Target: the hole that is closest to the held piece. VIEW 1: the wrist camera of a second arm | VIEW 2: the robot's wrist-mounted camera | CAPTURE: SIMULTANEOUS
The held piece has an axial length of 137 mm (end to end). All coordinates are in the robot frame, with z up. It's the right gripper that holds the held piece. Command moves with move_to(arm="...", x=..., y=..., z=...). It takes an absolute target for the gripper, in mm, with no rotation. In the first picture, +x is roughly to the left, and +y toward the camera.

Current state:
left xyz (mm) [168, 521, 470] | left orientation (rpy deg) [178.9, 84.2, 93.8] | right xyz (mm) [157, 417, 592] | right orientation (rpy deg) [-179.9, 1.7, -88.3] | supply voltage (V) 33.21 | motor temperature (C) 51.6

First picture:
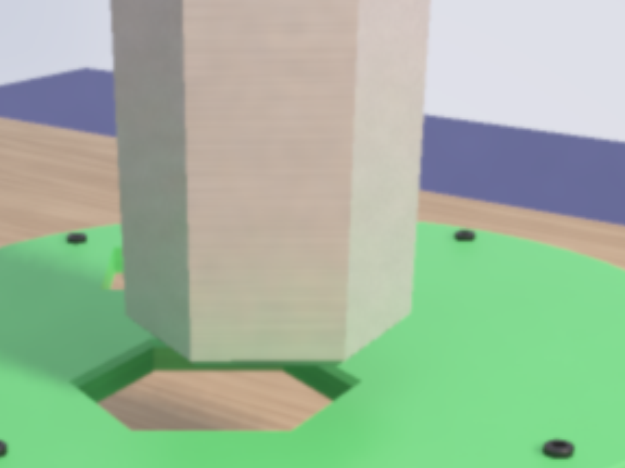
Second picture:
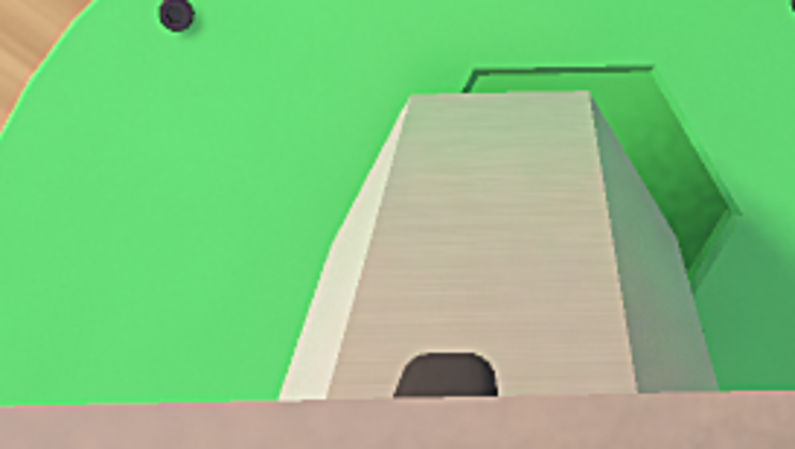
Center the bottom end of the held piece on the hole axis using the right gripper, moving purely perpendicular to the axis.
move_to(arm="right", x=165, y=417, z=592)

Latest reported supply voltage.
33.21 V
